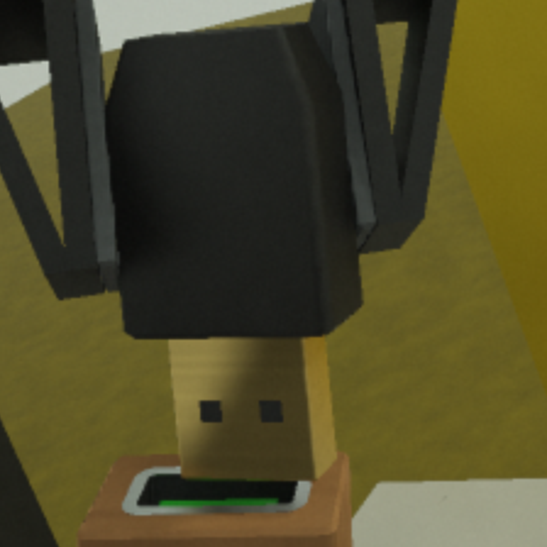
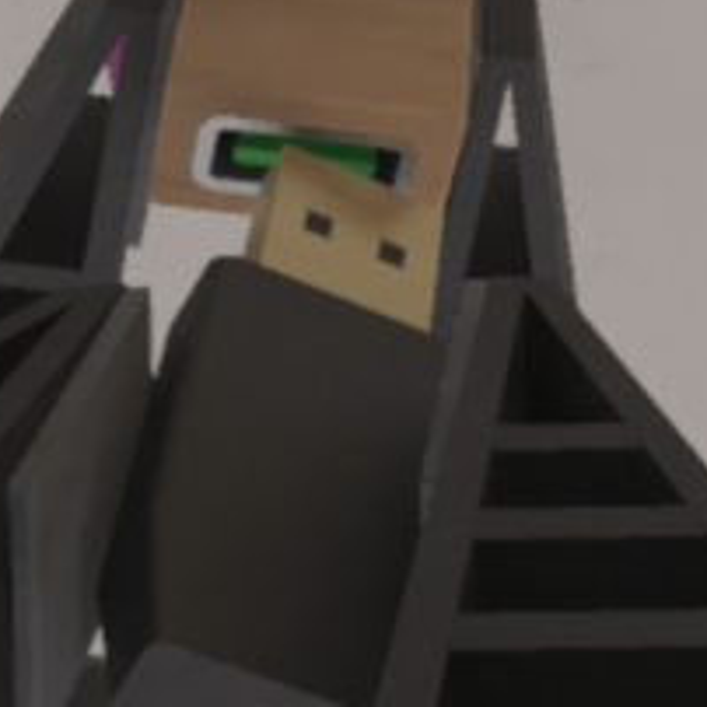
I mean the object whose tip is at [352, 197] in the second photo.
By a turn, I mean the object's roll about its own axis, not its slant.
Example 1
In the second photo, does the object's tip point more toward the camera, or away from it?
Away
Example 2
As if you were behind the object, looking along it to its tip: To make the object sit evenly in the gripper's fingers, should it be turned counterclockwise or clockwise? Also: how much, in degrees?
30 degrees counterclockwise
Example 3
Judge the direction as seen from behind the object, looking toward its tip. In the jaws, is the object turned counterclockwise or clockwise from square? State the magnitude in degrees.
30 degrees clockwise
